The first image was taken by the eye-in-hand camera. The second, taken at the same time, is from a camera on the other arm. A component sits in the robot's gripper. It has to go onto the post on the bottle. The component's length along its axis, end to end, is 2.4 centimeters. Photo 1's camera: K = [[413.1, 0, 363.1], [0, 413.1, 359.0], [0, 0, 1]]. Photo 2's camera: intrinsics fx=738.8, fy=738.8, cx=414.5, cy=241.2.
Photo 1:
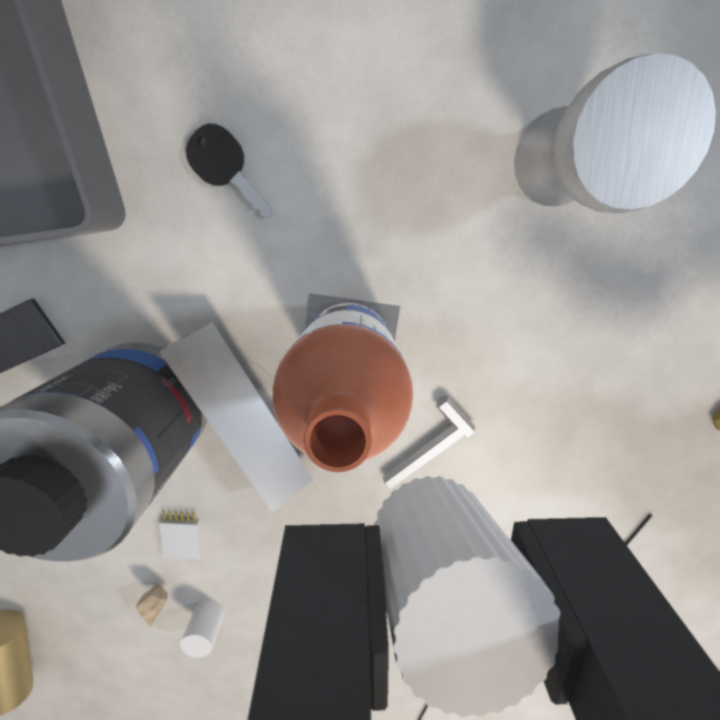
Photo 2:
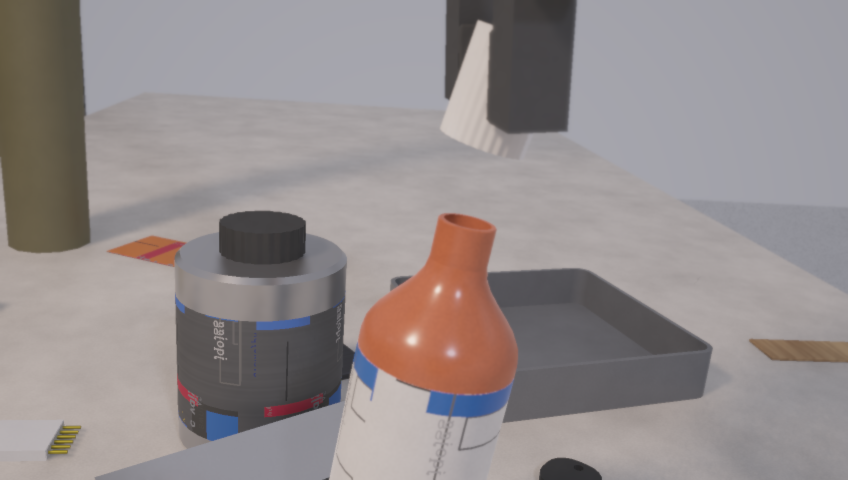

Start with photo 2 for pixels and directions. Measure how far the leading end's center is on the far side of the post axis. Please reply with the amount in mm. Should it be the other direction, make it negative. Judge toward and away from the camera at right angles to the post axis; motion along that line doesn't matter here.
-17.8
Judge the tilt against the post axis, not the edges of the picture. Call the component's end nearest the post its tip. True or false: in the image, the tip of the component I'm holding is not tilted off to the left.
False
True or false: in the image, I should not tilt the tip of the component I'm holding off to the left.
True
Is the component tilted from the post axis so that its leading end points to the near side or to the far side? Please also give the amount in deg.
far side, 1 degree
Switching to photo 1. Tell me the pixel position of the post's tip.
(337, 441)
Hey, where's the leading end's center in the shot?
(430, 531)
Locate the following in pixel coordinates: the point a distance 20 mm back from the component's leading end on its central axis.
(468, 615)
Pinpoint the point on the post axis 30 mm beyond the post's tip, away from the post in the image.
(328, 524)
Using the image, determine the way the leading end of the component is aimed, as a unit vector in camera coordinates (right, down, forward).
[-0.07, -0.10, 0.99]
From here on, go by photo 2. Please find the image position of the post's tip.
(467, 221)
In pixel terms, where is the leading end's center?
(481, 143)
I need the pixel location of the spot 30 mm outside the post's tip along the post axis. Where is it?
(496, 102)
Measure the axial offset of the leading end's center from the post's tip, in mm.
22.2 mm
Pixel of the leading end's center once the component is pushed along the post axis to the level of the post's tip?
(459, 239)
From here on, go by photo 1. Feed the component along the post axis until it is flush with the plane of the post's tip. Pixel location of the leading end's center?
(412, 469)
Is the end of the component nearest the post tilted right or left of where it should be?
left
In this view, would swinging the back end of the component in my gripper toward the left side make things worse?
No
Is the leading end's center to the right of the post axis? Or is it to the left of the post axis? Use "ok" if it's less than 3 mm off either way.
right
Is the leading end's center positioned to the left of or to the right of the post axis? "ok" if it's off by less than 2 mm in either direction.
right
